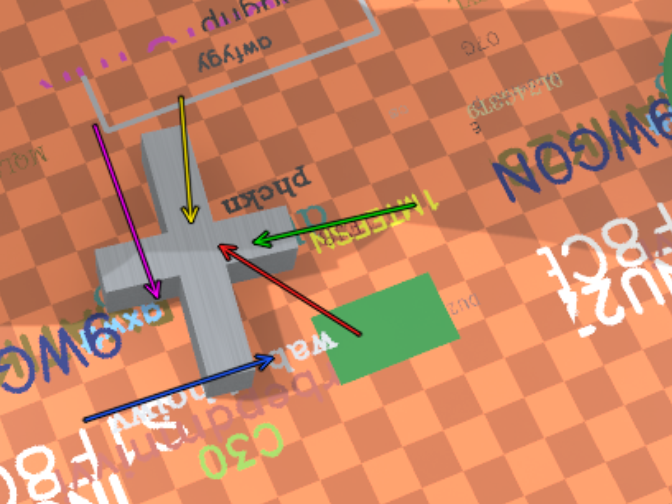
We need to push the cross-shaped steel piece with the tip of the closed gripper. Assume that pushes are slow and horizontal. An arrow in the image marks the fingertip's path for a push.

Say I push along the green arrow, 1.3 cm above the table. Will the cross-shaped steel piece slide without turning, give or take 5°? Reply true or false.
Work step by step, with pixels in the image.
The push goes from [414, 204] to [255, 242].
In the image, it goes mostly left.
The center of mass is at [195, 259].
The push's line passes through the center of mass.
Pushing left, through the center of mass, slides it with almost no turn.
Answer: true
